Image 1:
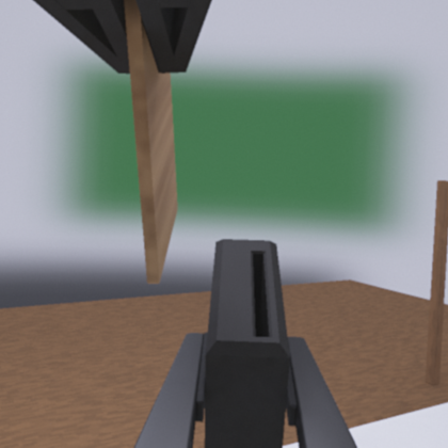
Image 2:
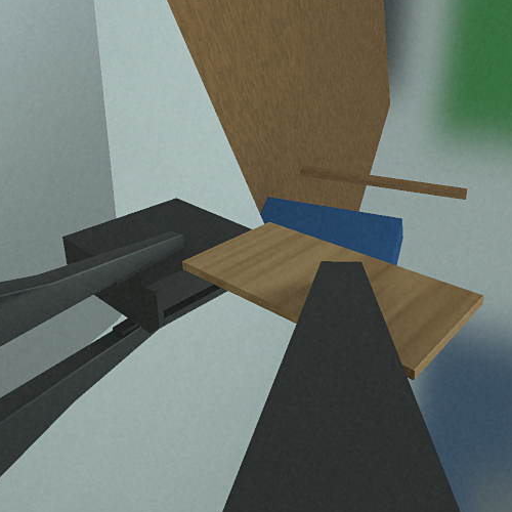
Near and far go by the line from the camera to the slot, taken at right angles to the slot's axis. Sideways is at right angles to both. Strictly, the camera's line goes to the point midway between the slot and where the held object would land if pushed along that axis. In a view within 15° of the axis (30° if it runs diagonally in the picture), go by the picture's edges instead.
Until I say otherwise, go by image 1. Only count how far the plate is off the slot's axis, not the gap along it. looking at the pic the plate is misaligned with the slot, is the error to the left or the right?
to the left

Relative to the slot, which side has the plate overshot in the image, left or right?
Left

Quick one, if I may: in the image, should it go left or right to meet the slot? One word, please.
right

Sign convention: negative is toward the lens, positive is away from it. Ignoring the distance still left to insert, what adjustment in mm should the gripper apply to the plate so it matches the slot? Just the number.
-0.7

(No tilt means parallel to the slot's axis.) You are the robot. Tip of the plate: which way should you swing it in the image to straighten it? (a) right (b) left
b

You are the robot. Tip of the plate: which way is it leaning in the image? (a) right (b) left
a

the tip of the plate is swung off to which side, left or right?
right
